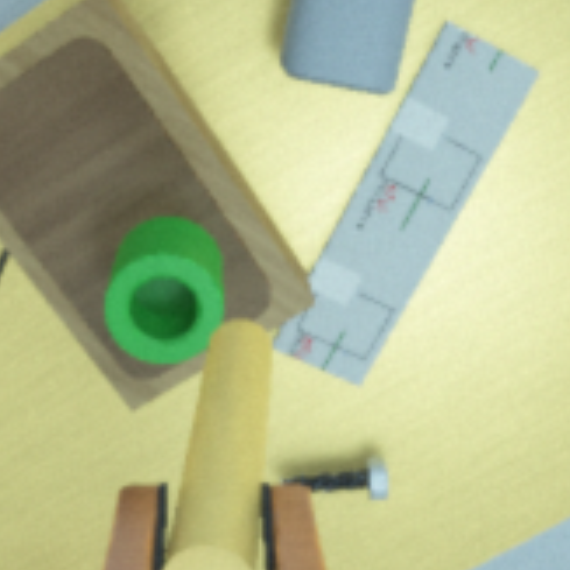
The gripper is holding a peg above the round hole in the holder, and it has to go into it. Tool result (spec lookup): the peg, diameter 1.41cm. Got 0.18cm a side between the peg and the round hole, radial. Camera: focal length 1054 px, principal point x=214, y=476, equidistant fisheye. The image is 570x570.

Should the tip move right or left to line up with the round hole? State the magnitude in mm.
Left, 18.6 mm
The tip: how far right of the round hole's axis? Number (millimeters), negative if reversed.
18.6
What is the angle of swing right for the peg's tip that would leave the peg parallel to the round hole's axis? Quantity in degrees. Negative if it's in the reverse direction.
-5
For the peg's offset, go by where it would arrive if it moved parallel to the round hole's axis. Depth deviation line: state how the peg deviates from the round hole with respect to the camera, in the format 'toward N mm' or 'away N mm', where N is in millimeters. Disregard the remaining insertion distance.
toward 9.6 mm
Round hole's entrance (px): x=163, y=310
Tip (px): x=241, y=349
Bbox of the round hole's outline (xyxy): [129, 279, 197, 342]
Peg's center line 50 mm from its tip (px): x=224, y=466
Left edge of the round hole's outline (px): x=129, y=310
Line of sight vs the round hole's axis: 22 degrees
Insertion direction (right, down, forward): [0.00, -0.52, 0.85]
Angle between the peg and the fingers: 5 degrees
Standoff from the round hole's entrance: 43.9 mm
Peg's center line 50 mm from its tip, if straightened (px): x=247, y=467
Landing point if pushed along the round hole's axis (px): x=237, y=278
